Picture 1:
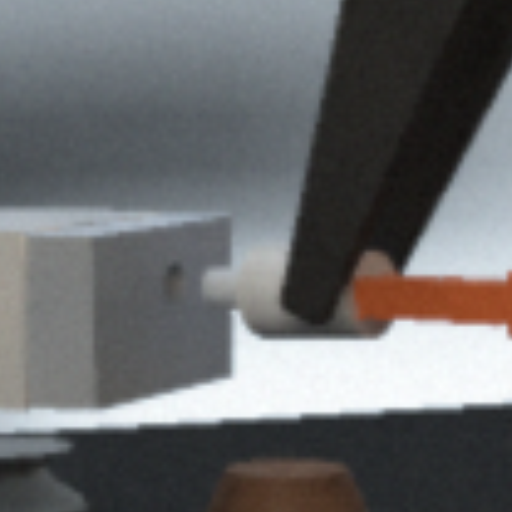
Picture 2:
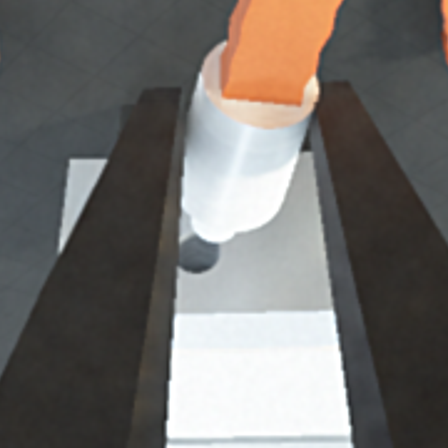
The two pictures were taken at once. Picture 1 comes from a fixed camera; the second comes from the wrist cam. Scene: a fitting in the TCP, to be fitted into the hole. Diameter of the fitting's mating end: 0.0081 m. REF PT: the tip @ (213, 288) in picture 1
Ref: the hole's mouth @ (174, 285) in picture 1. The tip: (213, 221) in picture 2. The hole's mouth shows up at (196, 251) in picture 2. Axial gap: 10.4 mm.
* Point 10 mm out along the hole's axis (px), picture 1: (219, 286)

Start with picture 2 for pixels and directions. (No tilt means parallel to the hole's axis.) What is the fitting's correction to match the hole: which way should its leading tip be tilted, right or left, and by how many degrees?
Right, 12.4 degrees

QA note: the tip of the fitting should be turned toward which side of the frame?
Right

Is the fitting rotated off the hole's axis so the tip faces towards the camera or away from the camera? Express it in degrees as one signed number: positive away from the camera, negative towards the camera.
1.9

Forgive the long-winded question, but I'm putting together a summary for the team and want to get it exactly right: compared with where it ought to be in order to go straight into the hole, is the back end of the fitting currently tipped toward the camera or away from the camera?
Toward
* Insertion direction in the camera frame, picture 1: [-0.85, 0.03, 0.52]
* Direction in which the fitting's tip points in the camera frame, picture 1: [-0.72, 0.04, 0.70]
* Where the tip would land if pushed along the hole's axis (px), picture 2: (216, 251)
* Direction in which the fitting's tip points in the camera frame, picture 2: [-0.16, 0.64, 0.75]
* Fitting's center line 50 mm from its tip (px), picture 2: (277, 28)

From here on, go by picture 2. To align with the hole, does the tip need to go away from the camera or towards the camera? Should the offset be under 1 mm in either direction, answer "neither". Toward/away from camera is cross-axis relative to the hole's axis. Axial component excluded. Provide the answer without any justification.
neither
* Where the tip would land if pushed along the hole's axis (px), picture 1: (166, 286)
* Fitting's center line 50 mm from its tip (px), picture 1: (420, 298)
